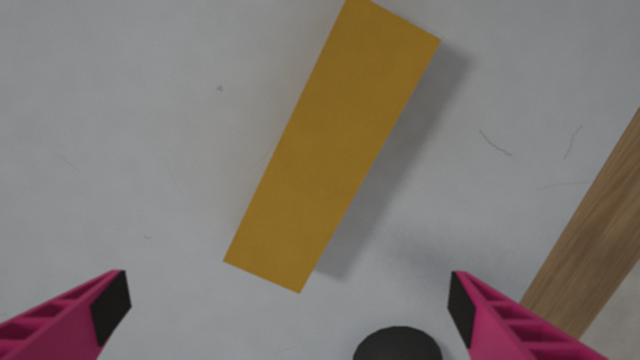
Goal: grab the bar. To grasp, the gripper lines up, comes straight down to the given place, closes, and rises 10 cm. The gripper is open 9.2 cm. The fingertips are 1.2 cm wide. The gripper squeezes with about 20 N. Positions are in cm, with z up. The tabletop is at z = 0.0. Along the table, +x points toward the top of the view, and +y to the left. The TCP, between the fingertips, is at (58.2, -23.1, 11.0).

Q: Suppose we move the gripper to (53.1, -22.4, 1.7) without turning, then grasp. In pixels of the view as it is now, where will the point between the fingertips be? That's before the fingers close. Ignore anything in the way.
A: (292, 271)

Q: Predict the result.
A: It slips out as the fingers close.
